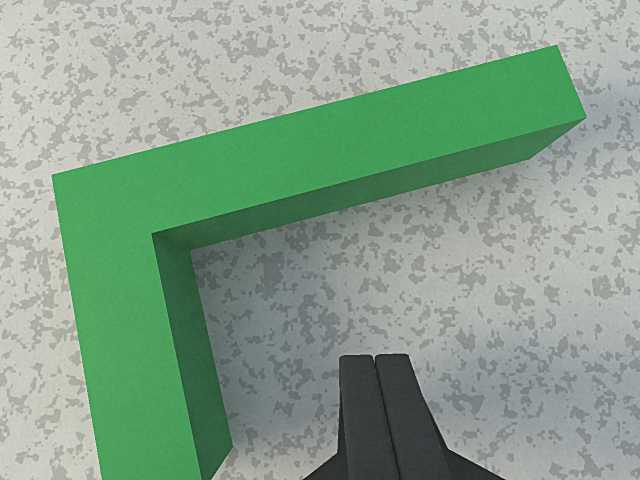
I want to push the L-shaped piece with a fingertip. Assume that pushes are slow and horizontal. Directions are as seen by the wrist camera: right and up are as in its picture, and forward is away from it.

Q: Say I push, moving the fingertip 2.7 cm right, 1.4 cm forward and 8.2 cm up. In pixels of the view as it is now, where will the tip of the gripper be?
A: (476, 44)

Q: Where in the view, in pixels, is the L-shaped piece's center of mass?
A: (273, 222)

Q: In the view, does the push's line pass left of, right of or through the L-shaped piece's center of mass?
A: Right of it

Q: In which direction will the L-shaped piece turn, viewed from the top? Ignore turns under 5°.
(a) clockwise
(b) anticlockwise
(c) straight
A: b
